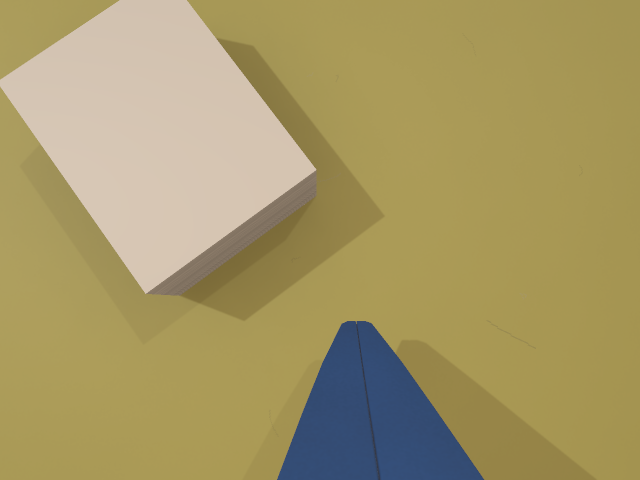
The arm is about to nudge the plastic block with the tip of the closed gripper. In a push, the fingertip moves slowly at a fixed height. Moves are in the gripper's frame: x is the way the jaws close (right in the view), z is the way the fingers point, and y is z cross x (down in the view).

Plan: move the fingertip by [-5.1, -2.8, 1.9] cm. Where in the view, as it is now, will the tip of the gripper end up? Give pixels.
[157, 197]

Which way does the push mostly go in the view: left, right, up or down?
left

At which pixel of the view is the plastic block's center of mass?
[172, 144]

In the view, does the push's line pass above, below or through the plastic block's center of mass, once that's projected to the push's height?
Below it

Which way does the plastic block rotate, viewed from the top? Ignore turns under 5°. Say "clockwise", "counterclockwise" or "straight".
clockwise
